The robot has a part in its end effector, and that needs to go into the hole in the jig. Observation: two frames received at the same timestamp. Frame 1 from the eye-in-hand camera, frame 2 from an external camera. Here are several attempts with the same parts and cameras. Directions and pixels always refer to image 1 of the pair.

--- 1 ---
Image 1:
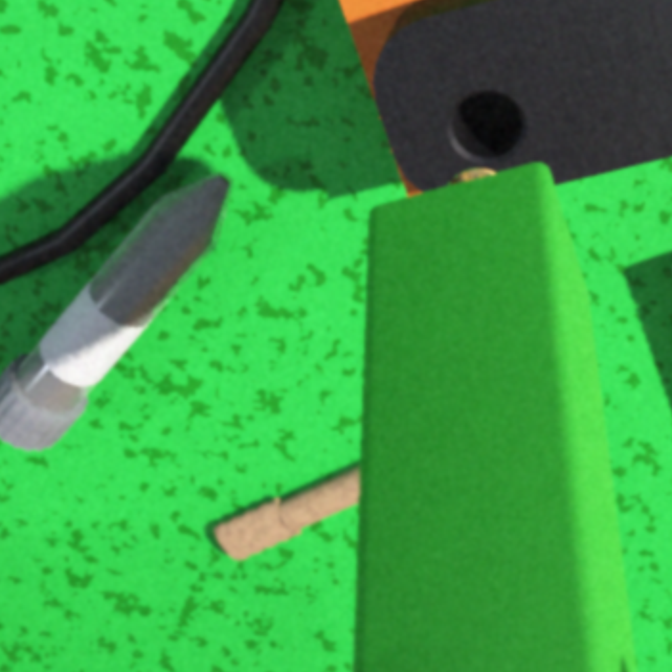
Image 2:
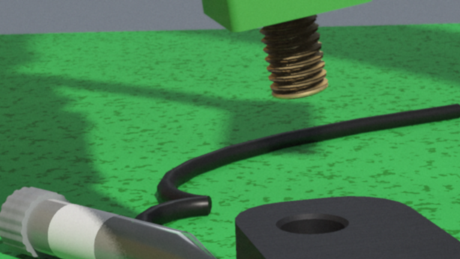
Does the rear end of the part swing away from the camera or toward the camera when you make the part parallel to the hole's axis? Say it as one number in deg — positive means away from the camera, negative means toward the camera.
-8
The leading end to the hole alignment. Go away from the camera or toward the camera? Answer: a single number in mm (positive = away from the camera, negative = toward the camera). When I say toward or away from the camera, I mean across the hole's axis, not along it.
-1.5

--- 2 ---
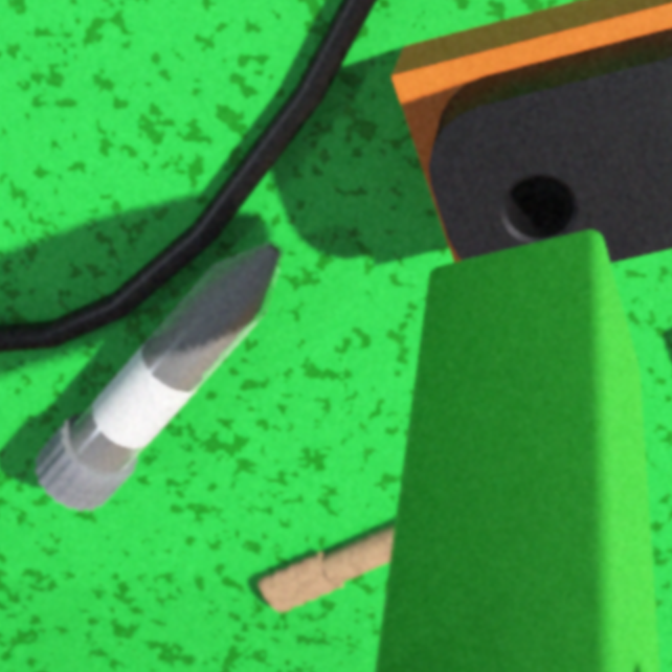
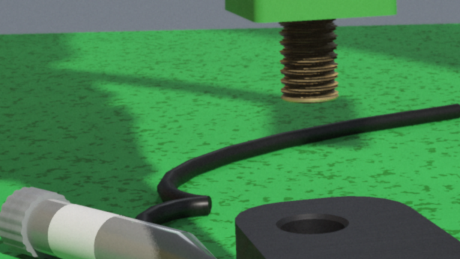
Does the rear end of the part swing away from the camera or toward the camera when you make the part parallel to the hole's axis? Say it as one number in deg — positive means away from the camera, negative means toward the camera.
0
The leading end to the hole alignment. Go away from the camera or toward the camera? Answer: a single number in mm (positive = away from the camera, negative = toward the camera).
0.0

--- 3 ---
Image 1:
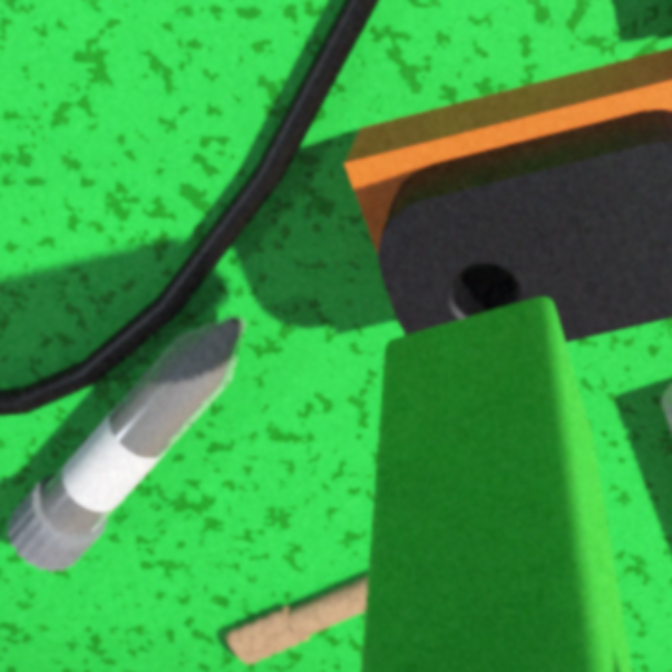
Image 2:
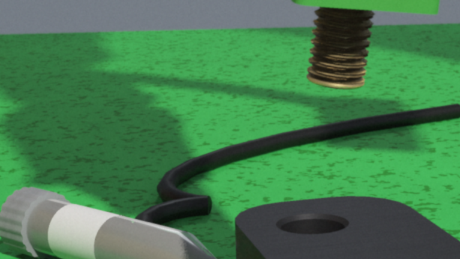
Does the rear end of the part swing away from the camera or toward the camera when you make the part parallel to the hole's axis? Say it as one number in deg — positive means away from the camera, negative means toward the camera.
+9
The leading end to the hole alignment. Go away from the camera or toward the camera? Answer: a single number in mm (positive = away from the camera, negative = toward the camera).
+4.4

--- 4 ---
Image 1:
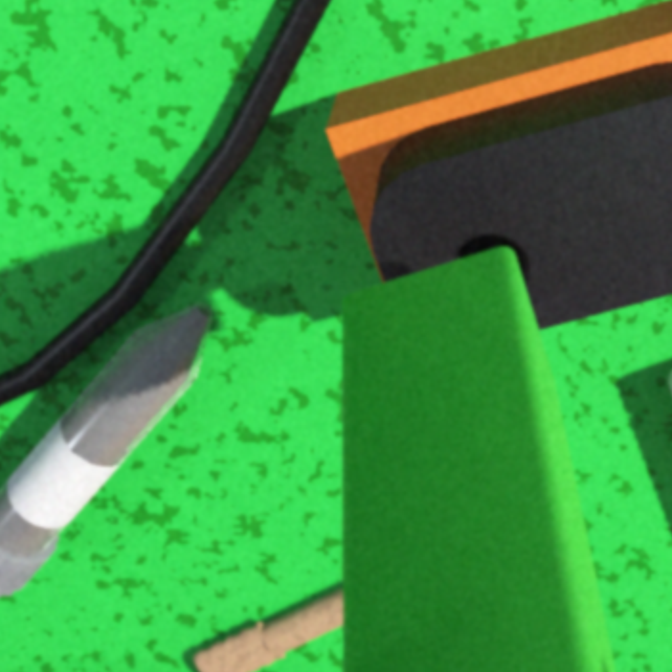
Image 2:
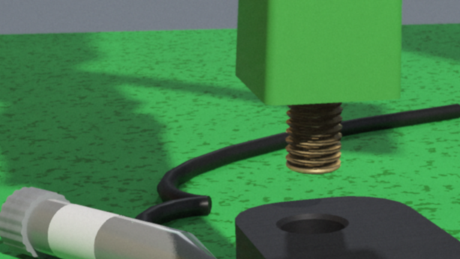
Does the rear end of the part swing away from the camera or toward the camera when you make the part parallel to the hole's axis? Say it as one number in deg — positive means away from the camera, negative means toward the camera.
+3
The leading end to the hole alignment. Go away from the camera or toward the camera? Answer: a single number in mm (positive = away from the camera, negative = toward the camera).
+0.3
